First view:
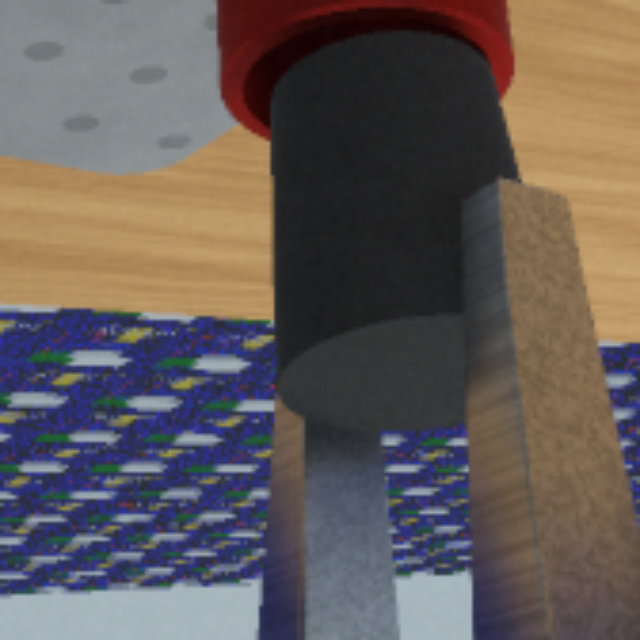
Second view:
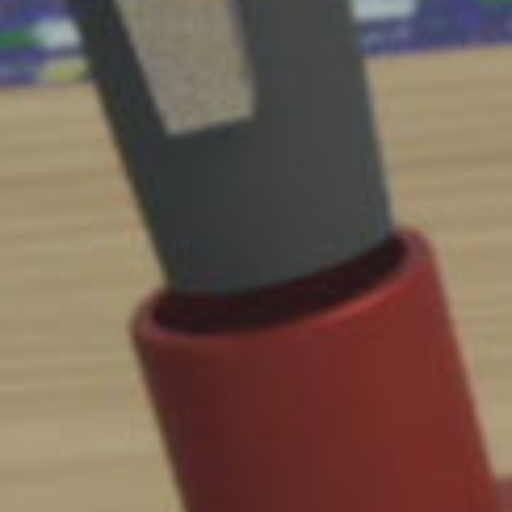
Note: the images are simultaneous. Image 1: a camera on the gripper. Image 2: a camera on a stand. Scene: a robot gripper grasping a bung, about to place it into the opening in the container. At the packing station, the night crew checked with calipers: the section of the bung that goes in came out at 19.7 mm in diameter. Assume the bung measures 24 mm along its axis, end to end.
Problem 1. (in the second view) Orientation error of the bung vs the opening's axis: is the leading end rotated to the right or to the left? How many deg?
1° left

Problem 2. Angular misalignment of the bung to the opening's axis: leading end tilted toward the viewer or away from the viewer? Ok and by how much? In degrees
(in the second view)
4° toward

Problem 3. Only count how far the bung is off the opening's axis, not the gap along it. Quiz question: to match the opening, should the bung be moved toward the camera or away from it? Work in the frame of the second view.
Toward it

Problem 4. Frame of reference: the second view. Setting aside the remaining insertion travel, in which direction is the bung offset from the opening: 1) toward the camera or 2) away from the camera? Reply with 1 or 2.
2

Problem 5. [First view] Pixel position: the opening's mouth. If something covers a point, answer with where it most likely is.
x=367, y=87

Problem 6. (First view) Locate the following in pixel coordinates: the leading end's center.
x=382, y=97

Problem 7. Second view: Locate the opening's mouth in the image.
x=278, y=280

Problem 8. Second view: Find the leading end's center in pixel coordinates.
x=279, y=252

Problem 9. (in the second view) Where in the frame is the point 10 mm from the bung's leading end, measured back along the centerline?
x=245, y=126

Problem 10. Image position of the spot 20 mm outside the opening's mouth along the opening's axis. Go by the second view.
x=206, y=28

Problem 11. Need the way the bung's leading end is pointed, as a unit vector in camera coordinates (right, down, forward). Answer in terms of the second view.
[0.24, 0.93, 0.29]

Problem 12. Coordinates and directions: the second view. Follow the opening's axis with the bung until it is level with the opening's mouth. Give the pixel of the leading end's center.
x=285, y=273

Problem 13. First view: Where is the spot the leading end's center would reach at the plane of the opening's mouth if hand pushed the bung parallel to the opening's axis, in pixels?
x=381, y=79
